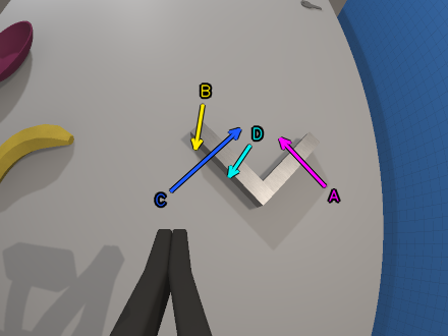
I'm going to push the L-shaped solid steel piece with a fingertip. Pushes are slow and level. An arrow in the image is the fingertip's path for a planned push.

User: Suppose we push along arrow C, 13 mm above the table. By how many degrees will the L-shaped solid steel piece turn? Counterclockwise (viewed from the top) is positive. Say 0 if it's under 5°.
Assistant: -35
